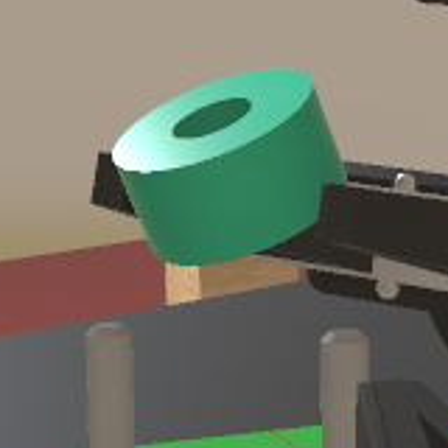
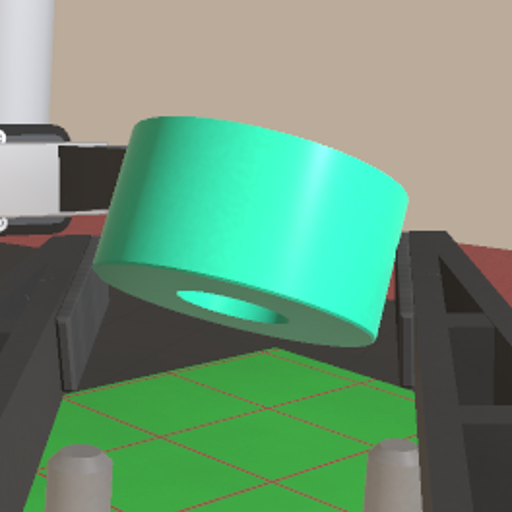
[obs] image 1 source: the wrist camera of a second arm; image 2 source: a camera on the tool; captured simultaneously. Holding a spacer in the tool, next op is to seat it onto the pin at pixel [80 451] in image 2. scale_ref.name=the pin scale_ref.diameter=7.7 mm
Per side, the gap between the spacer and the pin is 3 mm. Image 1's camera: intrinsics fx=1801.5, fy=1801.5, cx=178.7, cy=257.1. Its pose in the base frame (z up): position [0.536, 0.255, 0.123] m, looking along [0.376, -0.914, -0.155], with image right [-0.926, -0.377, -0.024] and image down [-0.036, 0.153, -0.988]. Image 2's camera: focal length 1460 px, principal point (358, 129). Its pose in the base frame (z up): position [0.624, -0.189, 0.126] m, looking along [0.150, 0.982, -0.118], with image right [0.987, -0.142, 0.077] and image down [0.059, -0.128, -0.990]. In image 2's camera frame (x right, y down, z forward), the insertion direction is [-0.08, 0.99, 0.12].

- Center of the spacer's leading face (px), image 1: (249, 211)
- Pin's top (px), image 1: (344, 331)
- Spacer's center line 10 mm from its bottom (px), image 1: (227, 158)
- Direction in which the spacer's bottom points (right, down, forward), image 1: [0.36, 0.85, 0.39]
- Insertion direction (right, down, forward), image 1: [0.02, 0.99, 0.15]
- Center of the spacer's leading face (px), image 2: (233, 307)
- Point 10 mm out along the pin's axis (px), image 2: (85, 369)
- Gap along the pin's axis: 18.7 mm
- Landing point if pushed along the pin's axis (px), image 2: (222, 461)
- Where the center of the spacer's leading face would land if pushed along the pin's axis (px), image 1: (251, 323)

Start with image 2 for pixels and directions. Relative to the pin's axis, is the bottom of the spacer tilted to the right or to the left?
Left

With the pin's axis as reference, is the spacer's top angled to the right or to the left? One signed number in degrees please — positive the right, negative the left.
12

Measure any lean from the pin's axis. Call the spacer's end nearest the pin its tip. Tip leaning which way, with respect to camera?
Toward the camera.

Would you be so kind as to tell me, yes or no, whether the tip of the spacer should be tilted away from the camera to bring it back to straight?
Yes
